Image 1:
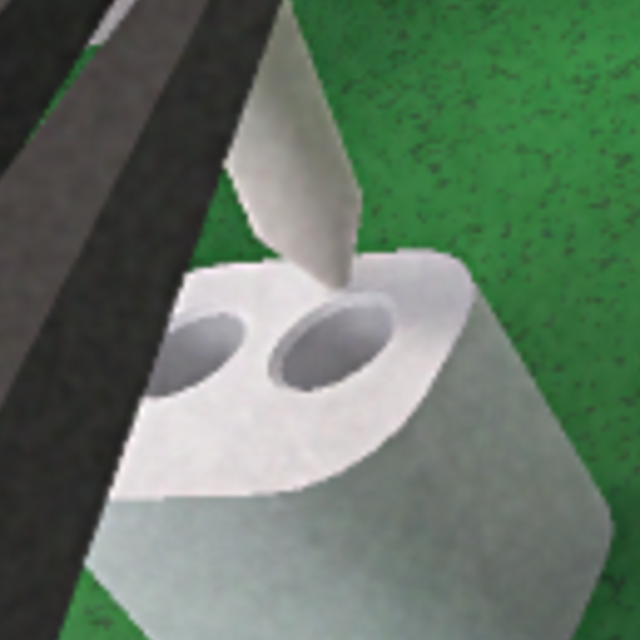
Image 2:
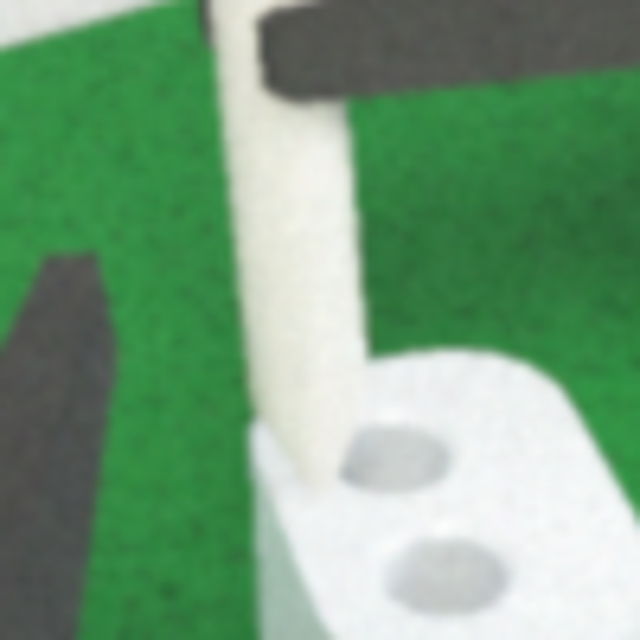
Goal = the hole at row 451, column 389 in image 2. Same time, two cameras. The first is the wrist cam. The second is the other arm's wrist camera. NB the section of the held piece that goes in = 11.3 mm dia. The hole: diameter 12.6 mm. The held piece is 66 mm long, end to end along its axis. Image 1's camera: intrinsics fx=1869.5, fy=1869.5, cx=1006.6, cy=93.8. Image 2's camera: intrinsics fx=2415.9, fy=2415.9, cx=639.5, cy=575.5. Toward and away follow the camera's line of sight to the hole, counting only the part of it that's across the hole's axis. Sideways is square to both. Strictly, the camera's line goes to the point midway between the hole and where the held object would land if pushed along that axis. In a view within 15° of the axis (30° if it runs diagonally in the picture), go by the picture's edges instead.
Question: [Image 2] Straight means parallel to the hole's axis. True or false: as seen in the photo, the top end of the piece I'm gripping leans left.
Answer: True
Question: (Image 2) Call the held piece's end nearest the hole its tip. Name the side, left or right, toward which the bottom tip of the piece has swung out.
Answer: right
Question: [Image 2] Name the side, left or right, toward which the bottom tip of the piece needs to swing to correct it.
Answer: left
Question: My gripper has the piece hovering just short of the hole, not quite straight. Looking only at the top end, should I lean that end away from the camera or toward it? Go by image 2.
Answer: Toward the camera.
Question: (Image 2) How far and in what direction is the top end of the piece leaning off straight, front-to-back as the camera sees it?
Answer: 10° away from the camera
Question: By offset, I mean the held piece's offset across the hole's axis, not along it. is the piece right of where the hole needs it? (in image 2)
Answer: no
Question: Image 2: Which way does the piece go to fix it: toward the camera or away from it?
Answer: Away from the camera, 6.3 mm.
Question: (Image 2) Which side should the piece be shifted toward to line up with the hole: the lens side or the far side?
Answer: the far side
